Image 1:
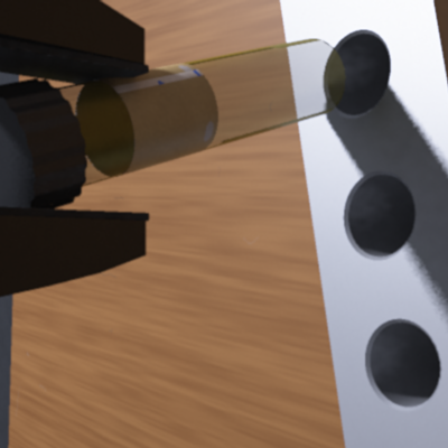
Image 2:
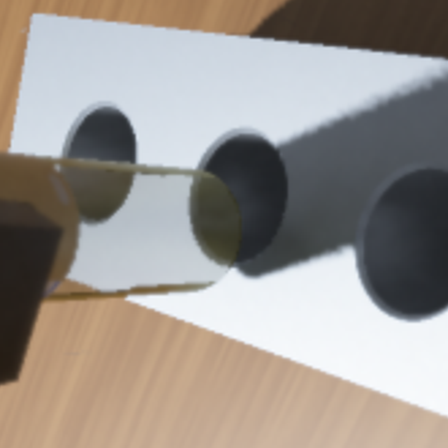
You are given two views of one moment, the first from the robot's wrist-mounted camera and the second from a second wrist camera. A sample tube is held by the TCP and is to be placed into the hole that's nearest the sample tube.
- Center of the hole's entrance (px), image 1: (355, 74)
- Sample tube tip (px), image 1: (317, 76)
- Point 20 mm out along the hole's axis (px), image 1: (280, 57)
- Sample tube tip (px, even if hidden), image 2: (191, 231)
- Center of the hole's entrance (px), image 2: (236, 197)
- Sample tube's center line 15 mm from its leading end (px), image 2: (123, 230)
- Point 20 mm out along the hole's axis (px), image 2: (109, 179)
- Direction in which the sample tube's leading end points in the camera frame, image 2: [0.58, -0.12, 0.81]
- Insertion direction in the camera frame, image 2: [0.79, -0.01, 0.62]
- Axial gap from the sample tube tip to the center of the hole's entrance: 5.7 mm
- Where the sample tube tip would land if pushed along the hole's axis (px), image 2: (225, 235)
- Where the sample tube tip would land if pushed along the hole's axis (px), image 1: (337, 80)
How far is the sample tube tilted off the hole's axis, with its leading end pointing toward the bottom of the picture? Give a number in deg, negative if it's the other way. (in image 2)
-2.7
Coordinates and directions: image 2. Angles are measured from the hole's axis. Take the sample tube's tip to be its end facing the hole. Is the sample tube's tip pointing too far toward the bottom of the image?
No
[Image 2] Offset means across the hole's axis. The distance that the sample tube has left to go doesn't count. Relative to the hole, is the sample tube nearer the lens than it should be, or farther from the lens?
Farther
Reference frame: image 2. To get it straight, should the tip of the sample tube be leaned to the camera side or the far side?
Lean it 17.3° to the camera side.
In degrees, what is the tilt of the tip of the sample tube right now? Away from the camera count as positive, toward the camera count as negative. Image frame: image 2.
+17.3°
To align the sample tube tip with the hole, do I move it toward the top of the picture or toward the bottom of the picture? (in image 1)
Up
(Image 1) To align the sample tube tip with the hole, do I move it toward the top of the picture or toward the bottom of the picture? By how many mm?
1.9 mm up
